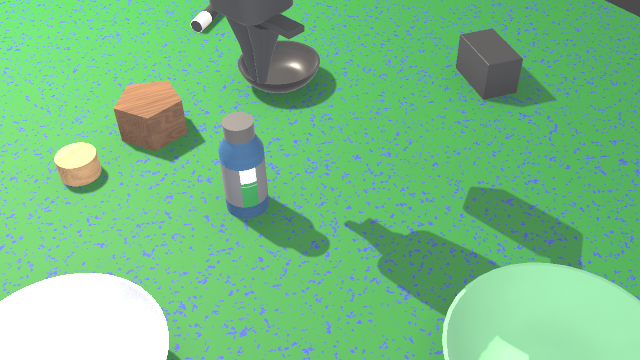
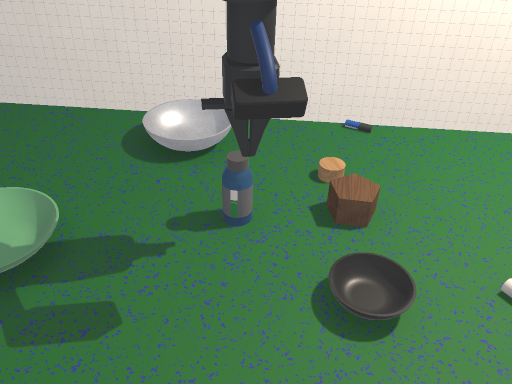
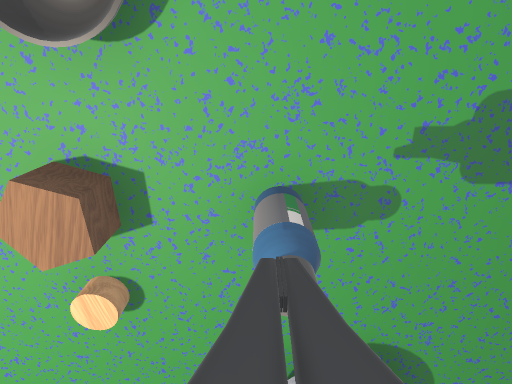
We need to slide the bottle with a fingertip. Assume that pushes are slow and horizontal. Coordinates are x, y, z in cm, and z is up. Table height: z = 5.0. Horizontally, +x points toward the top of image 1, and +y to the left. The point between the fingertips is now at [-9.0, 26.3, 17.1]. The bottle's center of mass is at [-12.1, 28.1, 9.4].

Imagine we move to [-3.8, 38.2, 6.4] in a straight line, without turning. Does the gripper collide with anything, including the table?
Yes.
